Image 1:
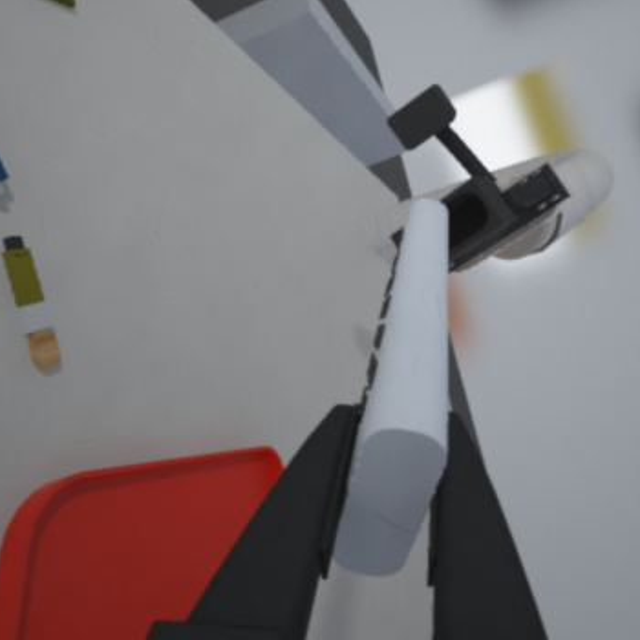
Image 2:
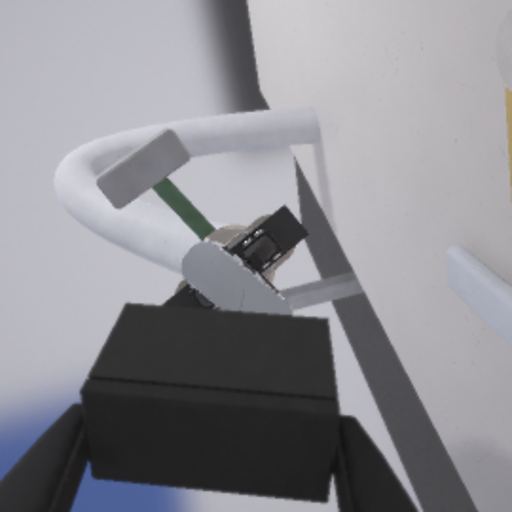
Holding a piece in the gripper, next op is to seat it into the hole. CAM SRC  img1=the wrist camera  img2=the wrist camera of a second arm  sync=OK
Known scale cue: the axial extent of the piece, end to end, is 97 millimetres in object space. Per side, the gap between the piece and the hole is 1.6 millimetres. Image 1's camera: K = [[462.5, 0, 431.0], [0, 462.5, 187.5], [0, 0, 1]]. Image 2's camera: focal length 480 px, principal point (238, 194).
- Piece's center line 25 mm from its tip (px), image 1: (413, 283)
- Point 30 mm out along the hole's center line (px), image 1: (413, 237)
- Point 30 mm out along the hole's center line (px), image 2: (236, 281)
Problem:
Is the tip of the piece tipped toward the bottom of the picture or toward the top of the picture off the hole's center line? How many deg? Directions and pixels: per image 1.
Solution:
26° up
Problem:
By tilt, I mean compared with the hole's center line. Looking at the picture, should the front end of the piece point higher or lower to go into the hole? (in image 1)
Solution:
lower
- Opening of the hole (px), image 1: (443, 230)
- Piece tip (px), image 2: (236, 291)
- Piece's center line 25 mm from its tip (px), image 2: (236, 284)
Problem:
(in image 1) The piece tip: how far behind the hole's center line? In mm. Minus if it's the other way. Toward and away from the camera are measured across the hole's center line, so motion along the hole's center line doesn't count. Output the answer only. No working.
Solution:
-1.0
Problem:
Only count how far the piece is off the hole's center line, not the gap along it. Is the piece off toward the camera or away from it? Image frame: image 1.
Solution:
toward
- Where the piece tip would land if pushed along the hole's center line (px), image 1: (447, 237)
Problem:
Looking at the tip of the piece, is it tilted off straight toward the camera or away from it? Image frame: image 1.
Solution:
Away
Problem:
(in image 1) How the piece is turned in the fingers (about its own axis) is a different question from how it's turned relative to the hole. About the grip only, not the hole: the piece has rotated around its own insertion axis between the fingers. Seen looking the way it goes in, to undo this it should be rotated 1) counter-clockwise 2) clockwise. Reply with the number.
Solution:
1
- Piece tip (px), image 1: (418, 246)
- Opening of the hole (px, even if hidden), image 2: (225, 348)
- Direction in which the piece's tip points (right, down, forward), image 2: [0.01, -0.10, -0.99]
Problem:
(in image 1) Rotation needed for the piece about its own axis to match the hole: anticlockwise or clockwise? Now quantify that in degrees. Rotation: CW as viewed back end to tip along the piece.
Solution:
36° clockwise
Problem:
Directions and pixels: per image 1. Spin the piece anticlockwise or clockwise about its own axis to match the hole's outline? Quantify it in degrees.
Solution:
36° clockwise
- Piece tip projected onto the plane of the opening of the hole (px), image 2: (225, 360)
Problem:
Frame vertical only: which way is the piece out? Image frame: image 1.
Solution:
Toward the bottom
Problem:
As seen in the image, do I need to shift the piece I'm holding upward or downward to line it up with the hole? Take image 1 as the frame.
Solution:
upward
